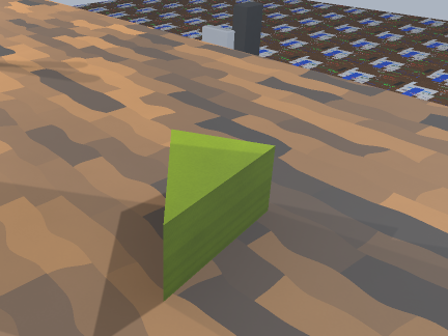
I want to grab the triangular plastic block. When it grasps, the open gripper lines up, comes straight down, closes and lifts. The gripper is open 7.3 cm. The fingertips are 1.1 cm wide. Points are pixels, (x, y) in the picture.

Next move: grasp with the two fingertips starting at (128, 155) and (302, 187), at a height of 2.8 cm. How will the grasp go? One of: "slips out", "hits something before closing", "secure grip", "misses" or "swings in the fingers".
secure grip
